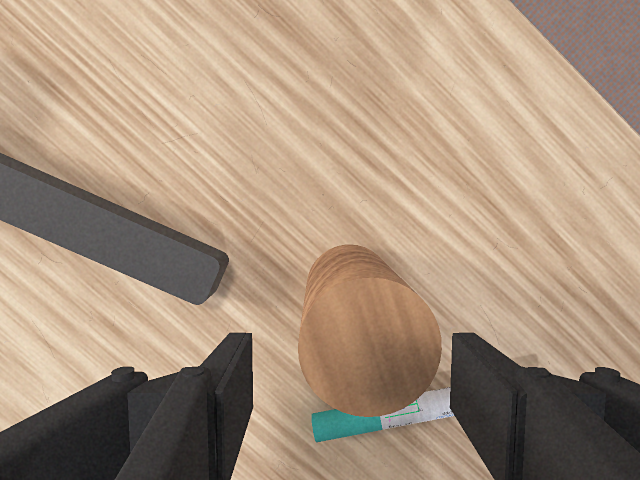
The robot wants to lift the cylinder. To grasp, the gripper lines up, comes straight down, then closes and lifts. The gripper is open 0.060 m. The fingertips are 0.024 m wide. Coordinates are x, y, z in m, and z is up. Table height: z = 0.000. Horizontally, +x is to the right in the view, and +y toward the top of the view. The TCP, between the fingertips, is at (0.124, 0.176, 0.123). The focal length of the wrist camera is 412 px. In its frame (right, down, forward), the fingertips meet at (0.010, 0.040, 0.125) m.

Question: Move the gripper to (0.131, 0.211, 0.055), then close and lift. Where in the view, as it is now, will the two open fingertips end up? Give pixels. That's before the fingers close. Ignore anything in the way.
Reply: (291, 235) and (422, 236)

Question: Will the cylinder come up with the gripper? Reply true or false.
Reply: false
